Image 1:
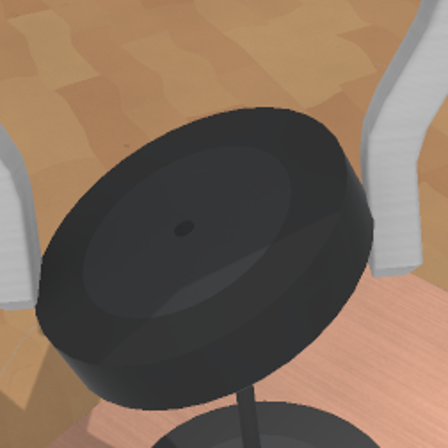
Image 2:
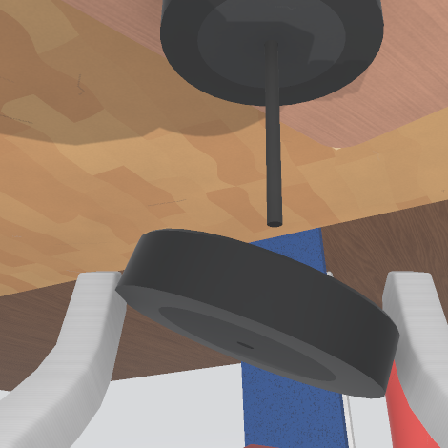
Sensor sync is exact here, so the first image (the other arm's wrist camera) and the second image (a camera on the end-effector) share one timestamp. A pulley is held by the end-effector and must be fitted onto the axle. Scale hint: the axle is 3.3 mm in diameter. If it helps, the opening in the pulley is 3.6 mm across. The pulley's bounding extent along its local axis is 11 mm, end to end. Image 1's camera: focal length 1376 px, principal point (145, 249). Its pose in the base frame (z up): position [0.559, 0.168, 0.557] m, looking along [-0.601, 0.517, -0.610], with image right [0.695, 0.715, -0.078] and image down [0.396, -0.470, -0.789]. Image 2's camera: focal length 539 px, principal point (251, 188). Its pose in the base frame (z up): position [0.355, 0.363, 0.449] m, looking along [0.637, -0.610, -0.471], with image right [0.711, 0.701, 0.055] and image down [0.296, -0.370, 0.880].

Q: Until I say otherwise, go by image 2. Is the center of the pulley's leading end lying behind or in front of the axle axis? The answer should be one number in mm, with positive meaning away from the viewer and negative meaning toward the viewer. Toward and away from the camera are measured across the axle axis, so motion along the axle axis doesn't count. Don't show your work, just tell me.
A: +1.7

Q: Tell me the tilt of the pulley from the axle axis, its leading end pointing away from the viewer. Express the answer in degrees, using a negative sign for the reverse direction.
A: +1

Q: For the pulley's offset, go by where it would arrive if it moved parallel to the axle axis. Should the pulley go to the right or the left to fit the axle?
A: It should go to the right.

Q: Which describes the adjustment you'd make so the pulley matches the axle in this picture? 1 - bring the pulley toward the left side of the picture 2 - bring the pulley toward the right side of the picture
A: 2

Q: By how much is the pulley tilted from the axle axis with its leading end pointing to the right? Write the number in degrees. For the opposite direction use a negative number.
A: +20

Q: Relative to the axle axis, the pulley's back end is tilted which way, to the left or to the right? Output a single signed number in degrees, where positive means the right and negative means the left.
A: -20

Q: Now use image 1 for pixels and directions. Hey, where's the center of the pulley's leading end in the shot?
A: (216, 276)

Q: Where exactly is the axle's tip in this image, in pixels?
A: (237, 329)

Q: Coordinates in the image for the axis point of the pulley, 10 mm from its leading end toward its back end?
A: (188, 234)

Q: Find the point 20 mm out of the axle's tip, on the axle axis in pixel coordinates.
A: (225, 240)

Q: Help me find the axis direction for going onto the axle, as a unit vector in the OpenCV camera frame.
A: [0.13, 0.75, 0.65]

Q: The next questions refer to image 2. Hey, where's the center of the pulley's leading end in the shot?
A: (265, 291)

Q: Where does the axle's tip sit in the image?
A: (274, 224)

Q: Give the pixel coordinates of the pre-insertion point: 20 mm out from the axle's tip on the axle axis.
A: (276, 319)

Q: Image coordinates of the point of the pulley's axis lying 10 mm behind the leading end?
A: (247, 338)

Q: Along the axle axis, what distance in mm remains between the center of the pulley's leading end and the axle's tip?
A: 14.0 mm

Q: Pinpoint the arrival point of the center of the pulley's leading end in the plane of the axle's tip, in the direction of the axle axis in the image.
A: (264, 227)

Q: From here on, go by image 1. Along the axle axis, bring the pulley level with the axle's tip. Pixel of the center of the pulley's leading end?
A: (224, 337)

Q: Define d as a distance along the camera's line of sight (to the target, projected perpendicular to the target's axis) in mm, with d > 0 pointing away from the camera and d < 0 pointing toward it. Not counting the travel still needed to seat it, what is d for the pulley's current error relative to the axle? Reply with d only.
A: -1.6

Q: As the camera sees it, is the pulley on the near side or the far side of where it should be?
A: the near side

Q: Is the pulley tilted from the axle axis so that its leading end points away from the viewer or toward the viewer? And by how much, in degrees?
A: 1° toward

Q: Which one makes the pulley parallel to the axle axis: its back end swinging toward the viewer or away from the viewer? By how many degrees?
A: 1° toward
